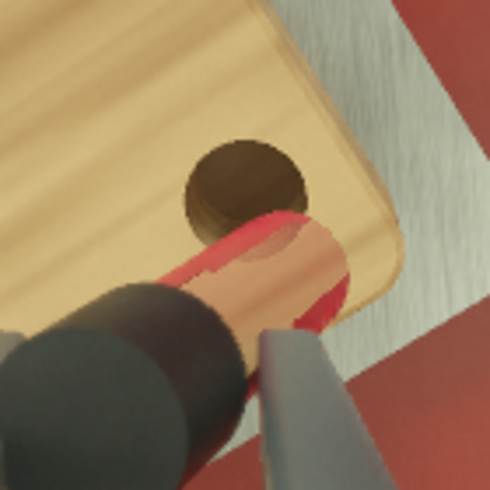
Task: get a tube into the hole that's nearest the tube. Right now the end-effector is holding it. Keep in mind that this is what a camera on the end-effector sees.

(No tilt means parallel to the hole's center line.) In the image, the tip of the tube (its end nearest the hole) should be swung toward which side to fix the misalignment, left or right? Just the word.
left
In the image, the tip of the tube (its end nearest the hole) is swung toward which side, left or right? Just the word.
right
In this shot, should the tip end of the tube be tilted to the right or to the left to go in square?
It should be tilted to the left.
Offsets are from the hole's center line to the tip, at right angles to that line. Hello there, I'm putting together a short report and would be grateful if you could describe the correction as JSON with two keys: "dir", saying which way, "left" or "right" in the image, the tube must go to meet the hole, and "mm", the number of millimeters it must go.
{"dir": "left", "mm": 5}
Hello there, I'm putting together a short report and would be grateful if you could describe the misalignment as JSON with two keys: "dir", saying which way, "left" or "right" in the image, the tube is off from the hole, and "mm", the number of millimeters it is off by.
{"dir": "right", "mm": 5}
